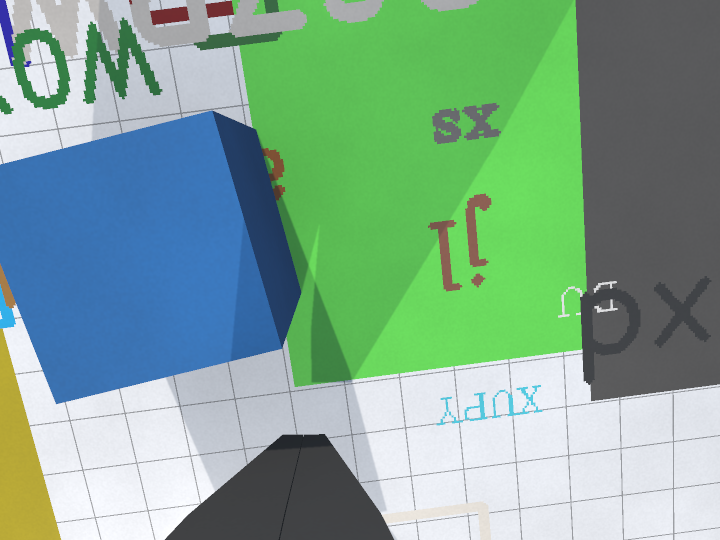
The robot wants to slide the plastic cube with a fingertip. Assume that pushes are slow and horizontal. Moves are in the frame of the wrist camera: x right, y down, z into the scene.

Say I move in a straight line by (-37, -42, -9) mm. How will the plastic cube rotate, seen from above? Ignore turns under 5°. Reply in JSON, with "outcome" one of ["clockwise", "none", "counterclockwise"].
{"outcome": "clockwise"}
